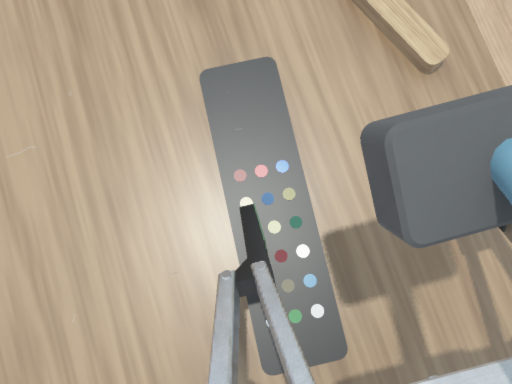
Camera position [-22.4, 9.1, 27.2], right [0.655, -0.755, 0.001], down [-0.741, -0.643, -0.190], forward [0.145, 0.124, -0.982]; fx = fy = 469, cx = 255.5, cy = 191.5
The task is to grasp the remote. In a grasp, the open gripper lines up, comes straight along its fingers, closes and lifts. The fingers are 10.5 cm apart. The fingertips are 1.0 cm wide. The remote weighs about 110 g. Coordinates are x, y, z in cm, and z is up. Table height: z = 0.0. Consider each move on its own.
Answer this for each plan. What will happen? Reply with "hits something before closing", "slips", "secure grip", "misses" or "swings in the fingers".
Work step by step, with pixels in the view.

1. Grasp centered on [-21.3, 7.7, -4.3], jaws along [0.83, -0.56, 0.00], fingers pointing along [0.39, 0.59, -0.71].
Open fingertips: [204, 304] and [358, 262]
Their height above the table: -4.3 cm
Way in: a finger hits the table at [414, 340].
Answer: hits something before closing

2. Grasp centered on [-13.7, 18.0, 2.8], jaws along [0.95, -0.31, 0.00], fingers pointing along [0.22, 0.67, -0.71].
Open fingertips: [154, 102] and [315, 12]
Their height above the table: 2.8 cm
Way in: clear.
Between the pads: nothing. They close 0.8 cm to the side of it.
Answer: misses

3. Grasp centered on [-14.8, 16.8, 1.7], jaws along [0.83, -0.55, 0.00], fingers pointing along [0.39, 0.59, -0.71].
Open fingertips: [152, 114] and [328, 69]
Their height above the table: 1.7 cm
Way in: clear.
The fingers overlap it by 0.6 cm from their tips.
Width at the pads: 4.5 cm
Once gripped, the pads press on it head-on.
Weight: about 110 g
Center of mass: [268, 208]
The pads can hold that.
Answer: secure grip

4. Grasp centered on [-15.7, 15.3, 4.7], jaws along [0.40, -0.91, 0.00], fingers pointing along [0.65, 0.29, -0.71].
Open fingertips: [152, 69] and [349, 126]
Their height above the table: 4.7 cm
Way in: clear.
Between the pads: nothing. They close 3.6 cm to the side of it.
Answer: misses
